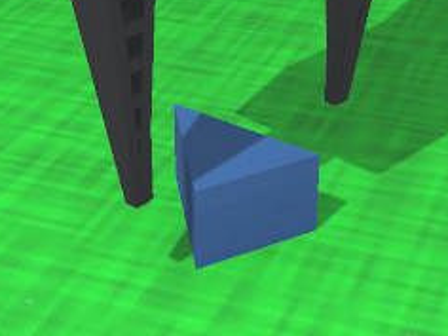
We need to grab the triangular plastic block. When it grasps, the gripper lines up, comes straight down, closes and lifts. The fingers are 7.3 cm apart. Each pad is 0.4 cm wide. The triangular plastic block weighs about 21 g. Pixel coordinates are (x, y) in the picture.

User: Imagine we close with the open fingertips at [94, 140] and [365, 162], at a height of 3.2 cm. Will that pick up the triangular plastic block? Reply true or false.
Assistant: false
